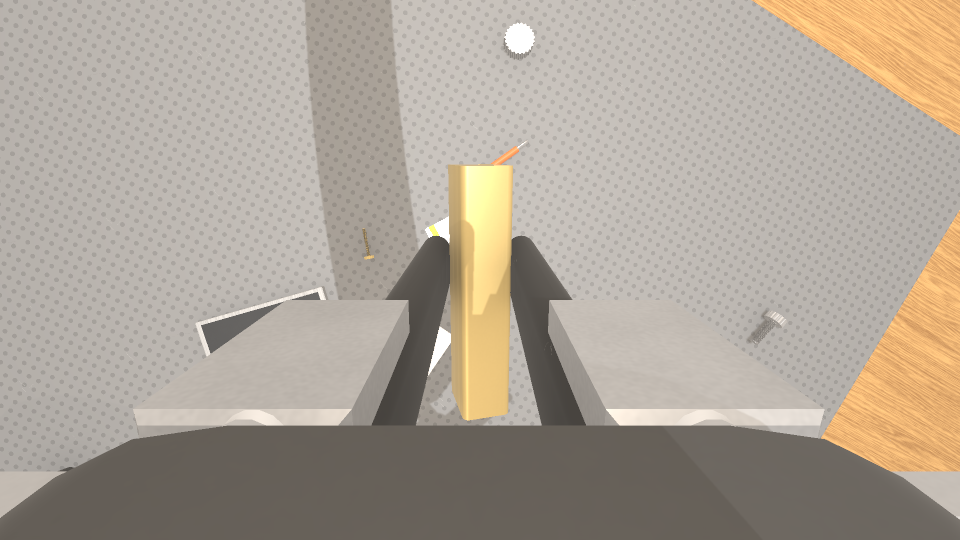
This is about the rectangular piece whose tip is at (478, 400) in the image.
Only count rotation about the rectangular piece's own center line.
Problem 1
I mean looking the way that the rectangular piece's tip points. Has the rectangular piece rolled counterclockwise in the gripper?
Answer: Yes
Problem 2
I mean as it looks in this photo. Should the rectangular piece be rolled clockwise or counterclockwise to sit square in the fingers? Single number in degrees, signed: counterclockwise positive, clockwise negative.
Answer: -15
